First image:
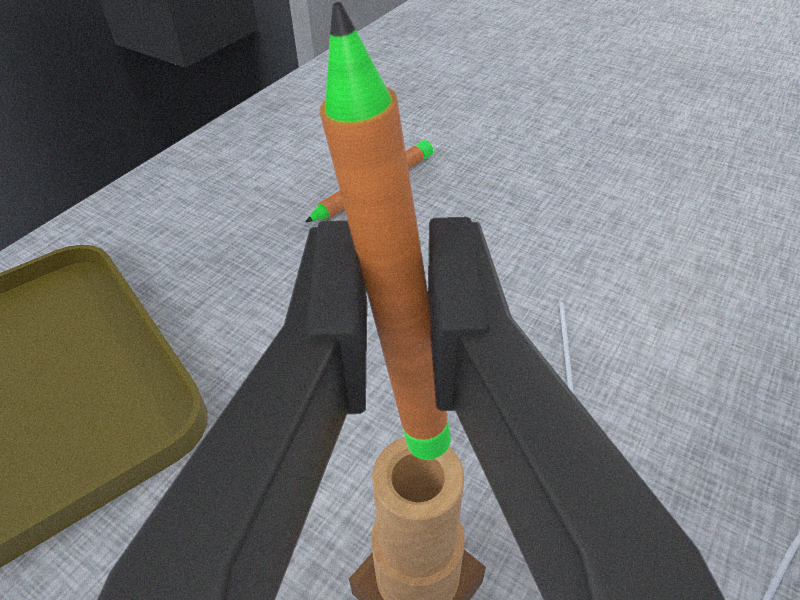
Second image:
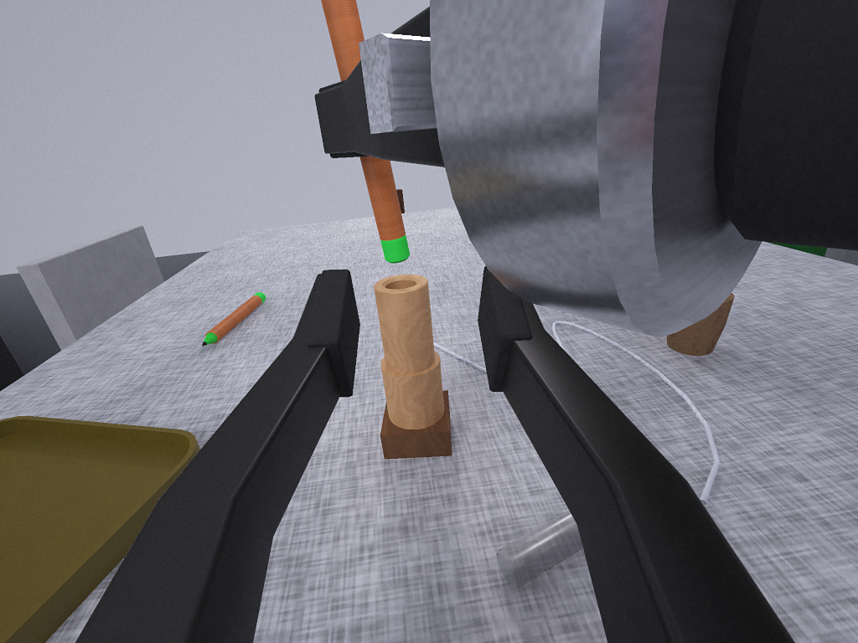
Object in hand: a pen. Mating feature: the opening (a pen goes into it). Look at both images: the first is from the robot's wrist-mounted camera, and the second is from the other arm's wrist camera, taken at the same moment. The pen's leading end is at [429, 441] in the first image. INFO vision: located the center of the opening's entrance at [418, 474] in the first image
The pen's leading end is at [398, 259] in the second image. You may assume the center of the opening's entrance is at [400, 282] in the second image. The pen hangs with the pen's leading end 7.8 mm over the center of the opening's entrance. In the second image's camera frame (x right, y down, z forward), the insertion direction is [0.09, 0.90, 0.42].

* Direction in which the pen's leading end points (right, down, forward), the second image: [0.18, 0.85, 0.49]
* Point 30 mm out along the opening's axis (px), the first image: [418, 396]
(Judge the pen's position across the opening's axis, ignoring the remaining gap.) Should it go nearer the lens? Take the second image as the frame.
Yes
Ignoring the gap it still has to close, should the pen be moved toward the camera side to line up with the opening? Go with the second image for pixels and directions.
Yes
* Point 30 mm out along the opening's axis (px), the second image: [390, 200]
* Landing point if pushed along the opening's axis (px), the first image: [428, 460]
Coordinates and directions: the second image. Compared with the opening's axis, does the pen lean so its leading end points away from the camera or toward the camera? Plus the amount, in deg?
Away, 4°
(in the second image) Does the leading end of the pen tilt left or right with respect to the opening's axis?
Right
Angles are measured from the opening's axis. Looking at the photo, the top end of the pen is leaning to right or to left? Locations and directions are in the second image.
left
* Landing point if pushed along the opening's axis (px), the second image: [400, 279]
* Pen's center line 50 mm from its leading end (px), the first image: [394, 277]
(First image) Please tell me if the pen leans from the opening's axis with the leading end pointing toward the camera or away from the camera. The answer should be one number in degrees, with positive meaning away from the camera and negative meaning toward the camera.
0
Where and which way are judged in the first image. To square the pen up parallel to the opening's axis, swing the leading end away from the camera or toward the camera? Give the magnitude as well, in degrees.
0°
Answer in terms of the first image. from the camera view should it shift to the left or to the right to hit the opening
to the left
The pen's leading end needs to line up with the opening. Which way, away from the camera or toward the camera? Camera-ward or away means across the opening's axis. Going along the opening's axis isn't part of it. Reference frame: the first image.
Toward
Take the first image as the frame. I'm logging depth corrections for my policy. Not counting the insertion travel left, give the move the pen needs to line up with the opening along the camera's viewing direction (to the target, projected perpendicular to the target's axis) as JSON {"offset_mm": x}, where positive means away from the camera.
{"offset_mm": -3.6}
